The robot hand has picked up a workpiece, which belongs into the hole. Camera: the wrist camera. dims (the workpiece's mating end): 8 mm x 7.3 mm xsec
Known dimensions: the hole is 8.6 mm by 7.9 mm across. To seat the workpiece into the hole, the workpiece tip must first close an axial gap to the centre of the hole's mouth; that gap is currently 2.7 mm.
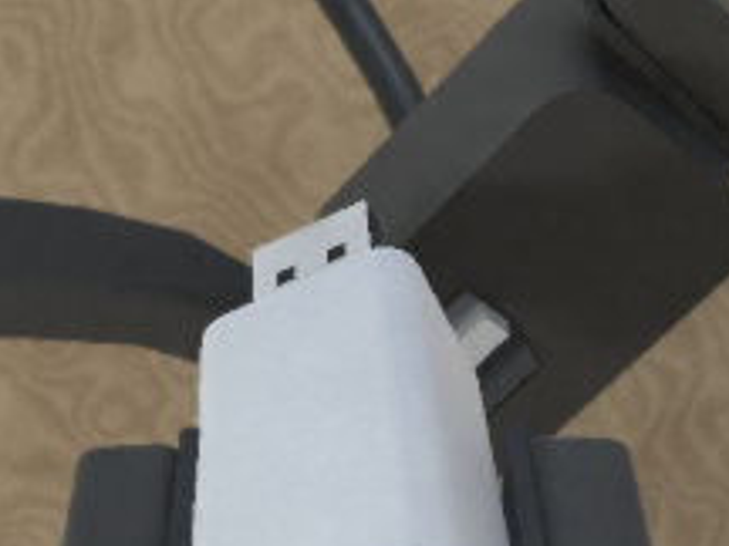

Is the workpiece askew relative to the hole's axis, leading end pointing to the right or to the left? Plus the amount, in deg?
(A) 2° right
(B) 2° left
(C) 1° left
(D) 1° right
B

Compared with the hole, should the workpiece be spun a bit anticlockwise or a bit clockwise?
anticlockwise

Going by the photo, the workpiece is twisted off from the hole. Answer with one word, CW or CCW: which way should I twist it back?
CCW

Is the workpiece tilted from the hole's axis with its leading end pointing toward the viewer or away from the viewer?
Away

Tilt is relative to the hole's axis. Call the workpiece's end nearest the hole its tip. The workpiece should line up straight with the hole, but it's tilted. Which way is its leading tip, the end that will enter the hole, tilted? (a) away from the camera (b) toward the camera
a

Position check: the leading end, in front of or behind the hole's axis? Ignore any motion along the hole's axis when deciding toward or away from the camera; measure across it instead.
In front

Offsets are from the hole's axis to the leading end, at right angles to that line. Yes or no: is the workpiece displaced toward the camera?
Yes

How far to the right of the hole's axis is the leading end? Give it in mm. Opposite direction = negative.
-8.5

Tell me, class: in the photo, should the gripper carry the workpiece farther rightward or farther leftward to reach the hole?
It should carry it farther rightward.

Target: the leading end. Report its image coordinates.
(333, 268)

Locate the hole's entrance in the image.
(466, 362)

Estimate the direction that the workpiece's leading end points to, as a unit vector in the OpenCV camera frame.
[-0.03, -0.51, 0.86]

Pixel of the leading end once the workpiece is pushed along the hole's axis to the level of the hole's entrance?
(333, 248)

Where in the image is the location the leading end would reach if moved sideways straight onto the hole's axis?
(469, 383)

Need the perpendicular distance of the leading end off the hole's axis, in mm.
12.9 mm
